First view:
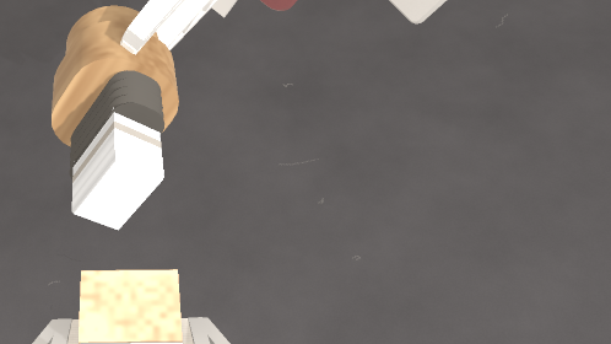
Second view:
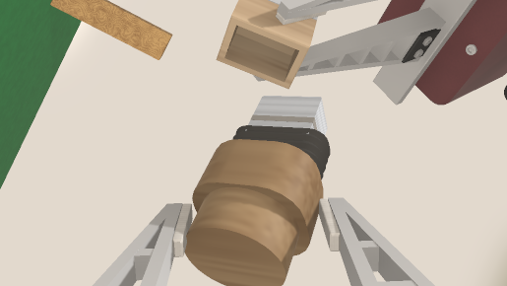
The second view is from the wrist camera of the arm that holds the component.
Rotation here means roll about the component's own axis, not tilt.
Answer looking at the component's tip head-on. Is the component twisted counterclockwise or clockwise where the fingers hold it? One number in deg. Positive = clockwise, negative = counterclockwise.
13
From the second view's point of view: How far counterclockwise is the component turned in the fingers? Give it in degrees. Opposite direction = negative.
13
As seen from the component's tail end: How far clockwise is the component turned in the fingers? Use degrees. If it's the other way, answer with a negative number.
-13
